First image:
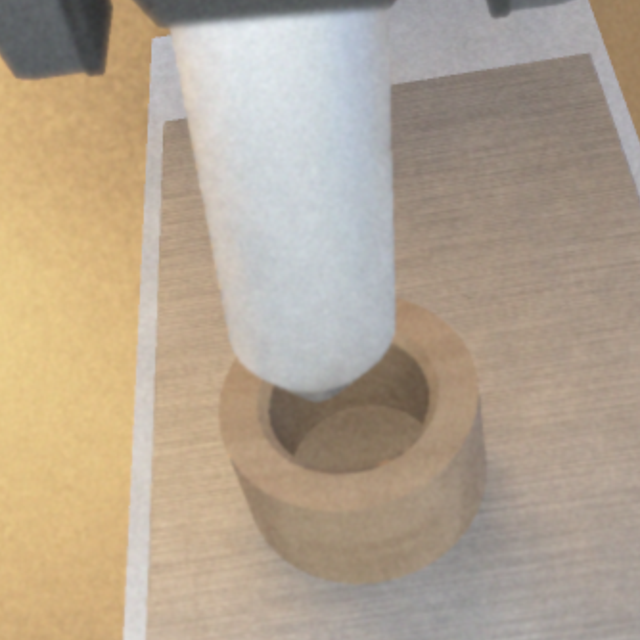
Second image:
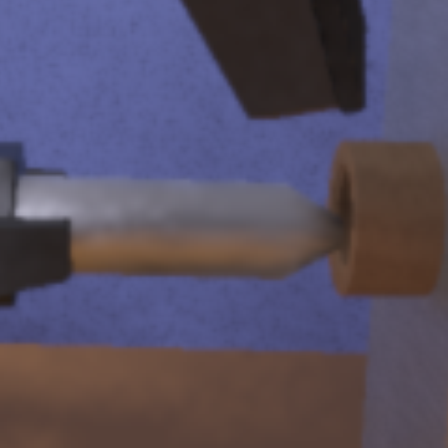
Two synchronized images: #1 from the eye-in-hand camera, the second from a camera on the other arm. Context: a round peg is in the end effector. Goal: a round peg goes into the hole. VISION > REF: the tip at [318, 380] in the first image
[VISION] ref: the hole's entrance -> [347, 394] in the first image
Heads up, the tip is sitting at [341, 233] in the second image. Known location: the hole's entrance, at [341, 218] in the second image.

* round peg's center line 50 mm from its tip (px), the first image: [278, 8]
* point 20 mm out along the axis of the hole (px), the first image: [318, 276]
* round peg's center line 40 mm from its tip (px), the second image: [121, 226]
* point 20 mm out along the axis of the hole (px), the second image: [233, 217]
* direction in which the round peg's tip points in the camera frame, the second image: [0.97, 0.02, 0.24]
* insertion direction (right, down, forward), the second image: [0.95, -0.01, 0.32]
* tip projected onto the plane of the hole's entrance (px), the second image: [343, 233]
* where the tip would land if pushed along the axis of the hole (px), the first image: [318, 382]
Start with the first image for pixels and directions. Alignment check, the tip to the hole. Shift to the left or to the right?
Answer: right
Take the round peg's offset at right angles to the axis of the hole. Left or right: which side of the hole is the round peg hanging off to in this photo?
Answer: left
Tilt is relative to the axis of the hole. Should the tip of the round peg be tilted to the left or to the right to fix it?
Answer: The tip should be tilted to the right.
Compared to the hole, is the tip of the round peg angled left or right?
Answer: Left.
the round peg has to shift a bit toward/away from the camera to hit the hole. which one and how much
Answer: toward, 3 mm
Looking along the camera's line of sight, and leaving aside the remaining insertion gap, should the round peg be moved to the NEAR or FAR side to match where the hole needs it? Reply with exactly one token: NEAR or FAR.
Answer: NEAR
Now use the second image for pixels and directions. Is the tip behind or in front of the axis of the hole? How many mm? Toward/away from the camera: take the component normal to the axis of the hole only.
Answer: in front, 2 mm
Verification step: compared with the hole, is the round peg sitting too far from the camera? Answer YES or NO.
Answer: NO
